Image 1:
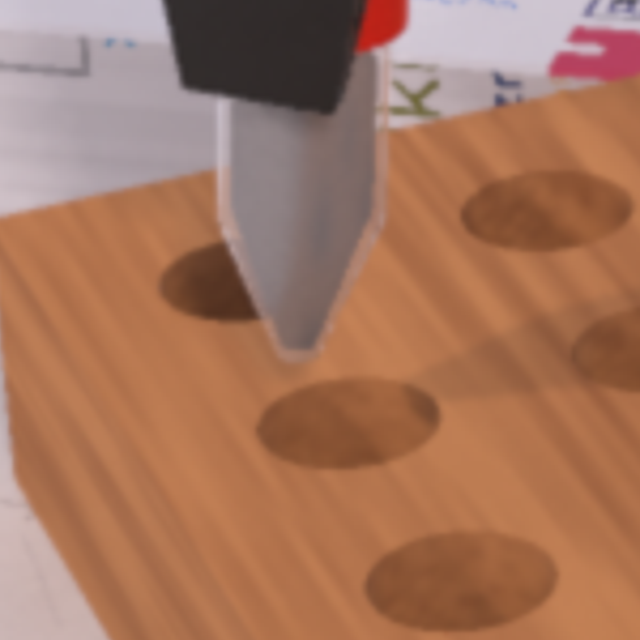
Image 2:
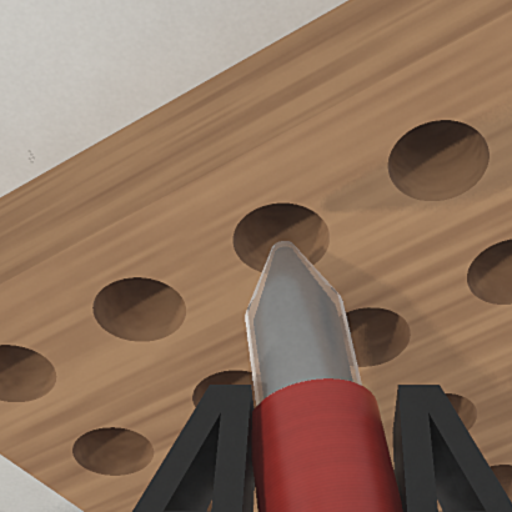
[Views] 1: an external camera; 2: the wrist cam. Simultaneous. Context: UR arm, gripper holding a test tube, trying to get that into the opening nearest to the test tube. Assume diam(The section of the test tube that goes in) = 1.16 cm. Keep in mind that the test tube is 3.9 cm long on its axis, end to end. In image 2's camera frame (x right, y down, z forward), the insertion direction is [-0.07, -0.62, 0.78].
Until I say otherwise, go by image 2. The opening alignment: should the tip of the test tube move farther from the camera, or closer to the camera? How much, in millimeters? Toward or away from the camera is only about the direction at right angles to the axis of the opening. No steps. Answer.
3.3 mm farther

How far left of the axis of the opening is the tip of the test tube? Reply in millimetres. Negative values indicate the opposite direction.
-0.2

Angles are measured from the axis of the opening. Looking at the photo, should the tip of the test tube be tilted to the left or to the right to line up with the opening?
To the right.

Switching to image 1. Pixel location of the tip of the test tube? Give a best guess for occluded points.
[298, 354]

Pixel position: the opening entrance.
[349, 422]

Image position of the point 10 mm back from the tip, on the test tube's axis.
[301, 220]

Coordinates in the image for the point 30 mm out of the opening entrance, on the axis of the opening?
[318, 35]

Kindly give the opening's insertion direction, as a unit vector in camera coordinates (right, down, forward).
[0.04, 0.93, 0.38]

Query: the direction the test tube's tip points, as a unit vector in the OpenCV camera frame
[-0.05, 0.95, 0.30]

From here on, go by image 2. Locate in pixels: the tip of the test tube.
[283, 248]

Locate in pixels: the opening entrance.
[281, 240]

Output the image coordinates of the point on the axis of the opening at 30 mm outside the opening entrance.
[290, 428]

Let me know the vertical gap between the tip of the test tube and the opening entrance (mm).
5.2

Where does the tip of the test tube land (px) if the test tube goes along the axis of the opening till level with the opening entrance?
[281, 221]

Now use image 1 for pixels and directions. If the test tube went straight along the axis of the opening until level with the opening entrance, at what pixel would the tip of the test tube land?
[303, 420]

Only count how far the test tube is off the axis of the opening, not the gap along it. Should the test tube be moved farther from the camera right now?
No

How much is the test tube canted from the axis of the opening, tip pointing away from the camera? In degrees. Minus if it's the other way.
-4
